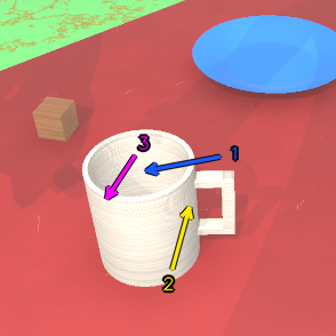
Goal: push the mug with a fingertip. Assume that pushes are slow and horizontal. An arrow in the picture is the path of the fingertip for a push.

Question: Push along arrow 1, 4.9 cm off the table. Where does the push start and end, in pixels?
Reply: From (219, 156) to (147, 170)

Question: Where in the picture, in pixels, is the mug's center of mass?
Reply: (154, 213)

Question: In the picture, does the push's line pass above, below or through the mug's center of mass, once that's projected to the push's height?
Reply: Above it

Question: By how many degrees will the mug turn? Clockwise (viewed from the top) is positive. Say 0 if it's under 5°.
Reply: -19
